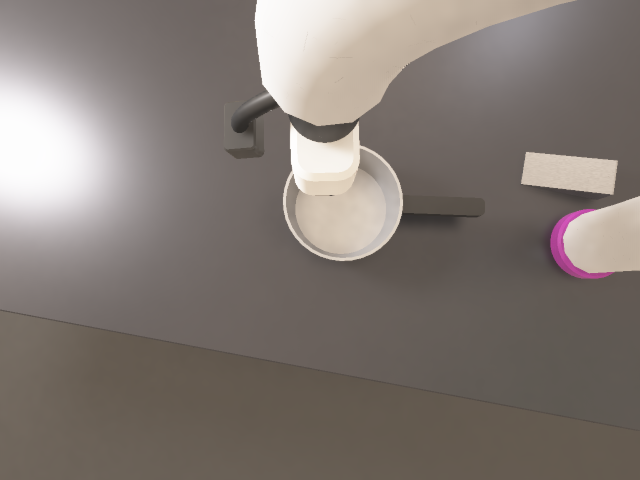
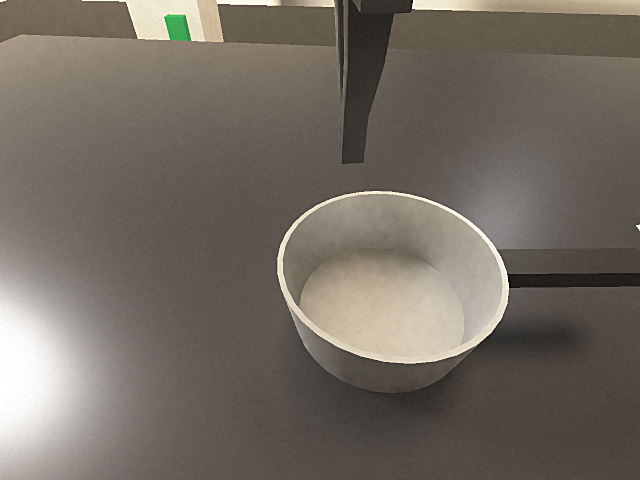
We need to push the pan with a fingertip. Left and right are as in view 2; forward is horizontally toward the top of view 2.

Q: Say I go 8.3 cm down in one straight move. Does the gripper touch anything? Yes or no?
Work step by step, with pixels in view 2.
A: Path of the gripper's tip: (350, 155) to (344, 254)
Height above the table: 11.6 cm to 3.3 cm
Nothing is in the way.
Answer: No
